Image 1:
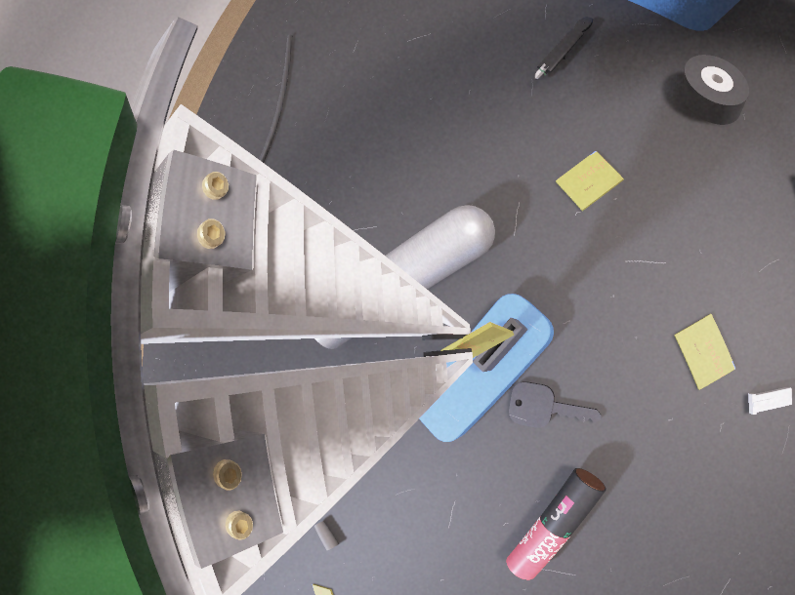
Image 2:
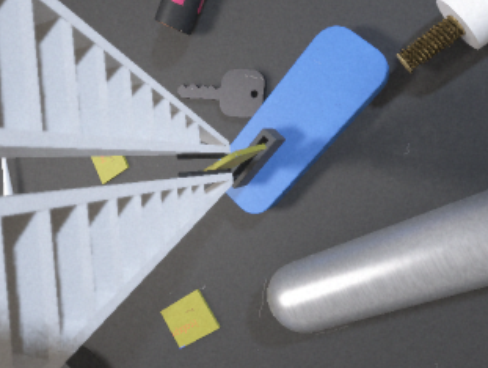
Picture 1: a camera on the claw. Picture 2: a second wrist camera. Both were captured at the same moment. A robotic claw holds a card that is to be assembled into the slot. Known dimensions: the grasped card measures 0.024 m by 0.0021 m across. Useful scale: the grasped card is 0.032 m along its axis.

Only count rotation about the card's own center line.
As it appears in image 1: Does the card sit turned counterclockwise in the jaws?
Yes
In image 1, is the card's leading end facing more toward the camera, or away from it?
Away
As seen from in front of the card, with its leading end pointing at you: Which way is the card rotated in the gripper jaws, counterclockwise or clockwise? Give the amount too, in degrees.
Clockwise, 23 degrees
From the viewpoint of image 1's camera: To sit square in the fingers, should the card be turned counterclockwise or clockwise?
Clockwise
